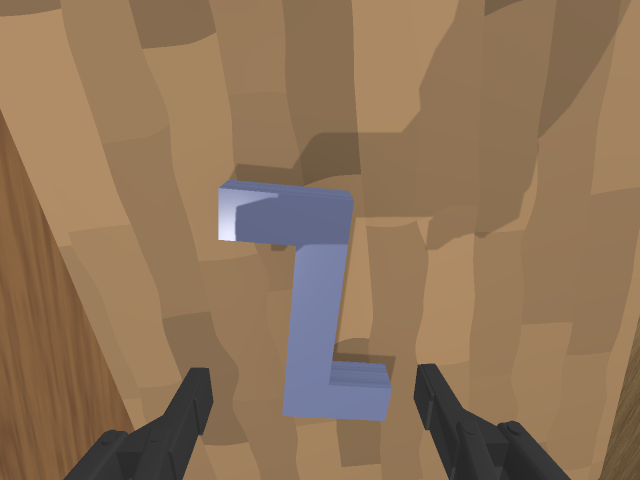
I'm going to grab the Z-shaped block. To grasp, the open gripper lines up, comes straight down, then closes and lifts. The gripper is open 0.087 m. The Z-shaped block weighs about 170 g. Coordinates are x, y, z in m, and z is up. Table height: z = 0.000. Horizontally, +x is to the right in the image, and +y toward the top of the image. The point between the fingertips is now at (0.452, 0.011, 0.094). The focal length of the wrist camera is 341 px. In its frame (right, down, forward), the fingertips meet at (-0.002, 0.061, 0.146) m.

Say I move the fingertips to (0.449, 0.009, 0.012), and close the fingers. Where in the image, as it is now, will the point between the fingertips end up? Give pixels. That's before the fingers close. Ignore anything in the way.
(308, 293)

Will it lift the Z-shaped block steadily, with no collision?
Yes

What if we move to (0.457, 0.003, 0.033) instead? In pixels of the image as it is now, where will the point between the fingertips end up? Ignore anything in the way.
(322, 318)

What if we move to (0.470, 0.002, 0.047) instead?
(344, 333)

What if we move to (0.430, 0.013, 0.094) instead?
(262, 382)

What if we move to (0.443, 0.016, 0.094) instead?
(292, 375)

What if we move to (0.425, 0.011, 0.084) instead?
(253, 369)

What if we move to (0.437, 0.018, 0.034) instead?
(287, 299)

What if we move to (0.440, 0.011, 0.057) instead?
(289, 332)

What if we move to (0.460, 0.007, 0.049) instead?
(327, 329)
